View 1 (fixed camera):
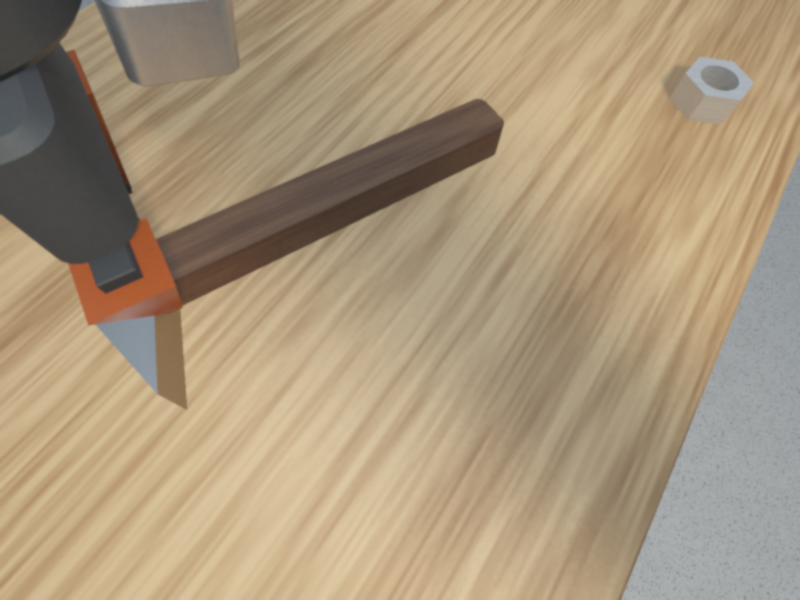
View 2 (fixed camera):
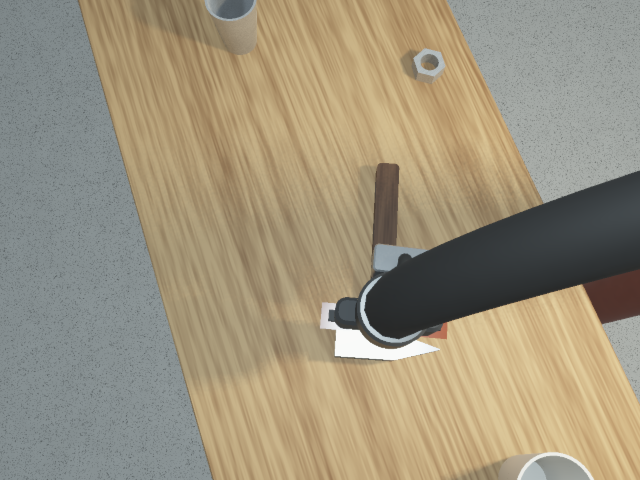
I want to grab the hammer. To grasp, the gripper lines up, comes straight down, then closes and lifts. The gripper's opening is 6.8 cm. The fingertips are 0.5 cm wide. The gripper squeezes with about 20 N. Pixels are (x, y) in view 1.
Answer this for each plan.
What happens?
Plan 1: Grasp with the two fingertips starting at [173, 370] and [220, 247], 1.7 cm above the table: A finger hits the hammer on the way in.
